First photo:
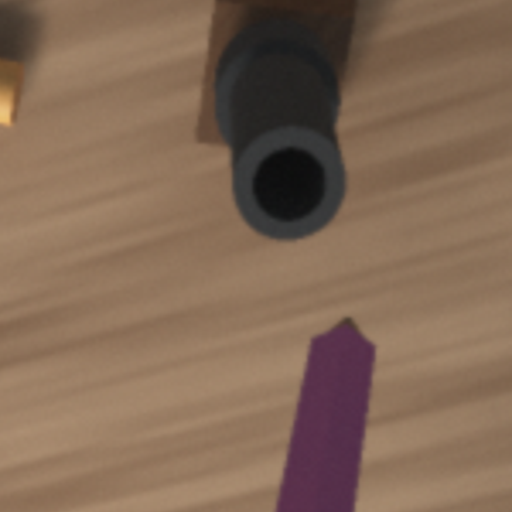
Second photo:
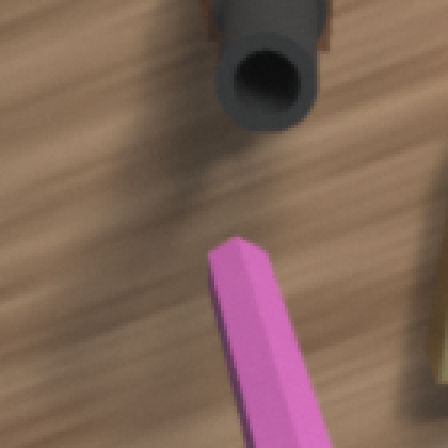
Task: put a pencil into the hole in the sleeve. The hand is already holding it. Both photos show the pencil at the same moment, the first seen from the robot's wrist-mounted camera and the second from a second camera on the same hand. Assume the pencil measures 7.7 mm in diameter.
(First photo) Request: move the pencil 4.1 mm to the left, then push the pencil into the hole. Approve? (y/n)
No. Swing the pencil's tail end 8 deg to the right, pivoting on its leading end. Then make that move, and slide it straight in.
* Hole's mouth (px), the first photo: (289, 184)
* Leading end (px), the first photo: (348, 320)
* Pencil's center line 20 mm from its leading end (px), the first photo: (334, 402)
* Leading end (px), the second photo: (228, 237)
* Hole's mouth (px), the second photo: (266, 83)
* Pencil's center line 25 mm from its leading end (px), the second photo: (251, 320)
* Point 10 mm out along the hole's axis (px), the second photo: (265, 106)
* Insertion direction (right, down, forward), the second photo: [-0.05, -0.54, 0.84]
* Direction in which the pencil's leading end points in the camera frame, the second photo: [-0.18, -0.49, 0.85]
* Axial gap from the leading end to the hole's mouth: 53.0 mm
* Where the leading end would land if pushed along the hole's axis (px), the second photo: (241, 94)
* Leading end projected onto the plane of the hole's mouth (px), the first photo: (318, 173)
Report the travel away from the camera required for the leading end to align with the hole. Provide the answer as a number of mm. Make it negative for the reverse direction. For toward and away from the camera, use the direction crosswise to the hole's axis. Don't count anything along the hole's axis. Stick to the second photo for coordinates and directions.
-2.0
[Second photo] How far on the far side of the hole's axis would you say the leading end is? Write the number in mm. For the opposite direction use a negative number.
2.0
